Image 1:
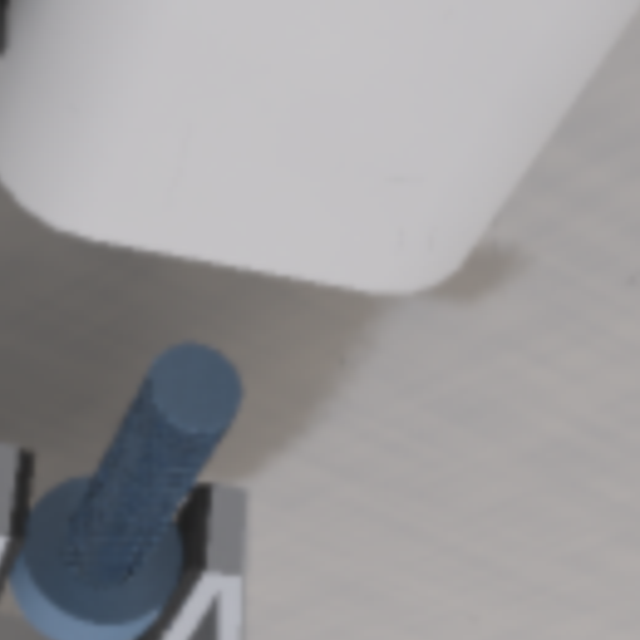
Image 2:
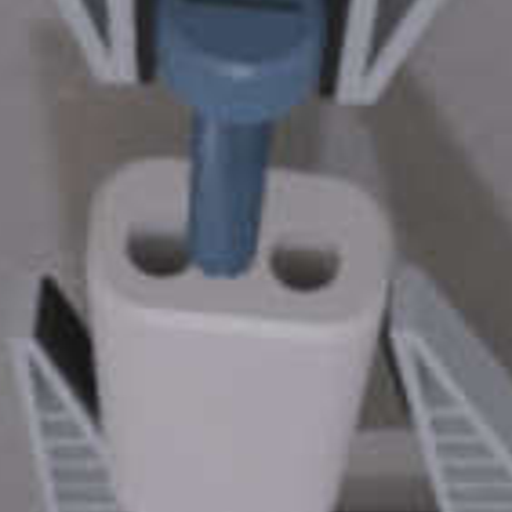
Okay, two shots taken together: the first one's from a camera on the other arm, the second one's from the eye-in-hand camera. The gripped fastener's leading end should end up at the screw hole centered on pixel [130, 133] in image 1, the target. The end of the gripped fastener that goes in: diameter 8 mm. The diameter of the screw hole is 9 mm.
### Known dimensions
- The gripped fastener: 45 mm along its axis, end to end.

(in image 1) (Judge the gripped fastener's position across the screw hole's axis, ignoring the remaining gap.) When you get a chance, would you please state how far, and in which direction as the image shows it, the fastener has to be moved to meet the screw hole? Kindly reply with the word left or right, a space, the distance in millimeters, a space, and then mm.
left 12 mm

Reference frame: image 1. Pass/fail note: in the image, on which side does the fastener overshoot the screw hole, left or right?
Right

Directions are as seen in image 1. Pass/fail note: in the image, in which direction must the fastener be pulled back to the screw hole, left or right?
Left

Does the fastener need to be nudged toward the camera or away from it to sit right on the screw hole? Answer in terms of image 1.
Away from it
